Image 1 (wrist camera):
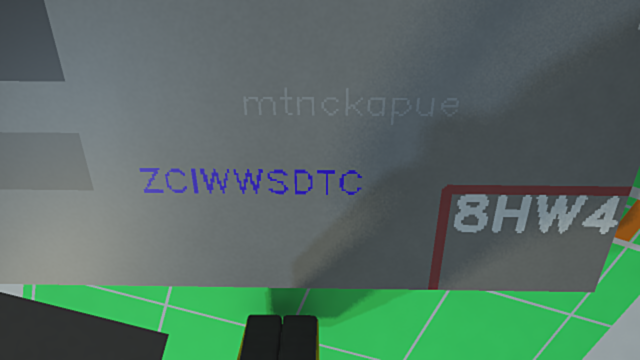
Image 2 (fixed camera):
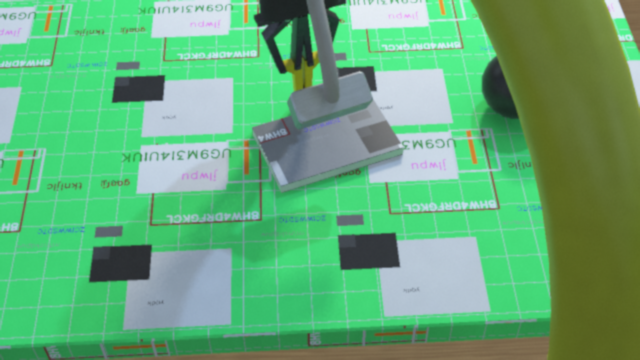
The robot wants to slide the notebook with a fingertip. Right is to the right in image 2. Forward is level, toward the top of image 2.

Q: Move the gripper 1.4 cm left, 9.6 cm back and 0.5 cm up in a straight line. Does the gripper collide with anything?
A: Yes.
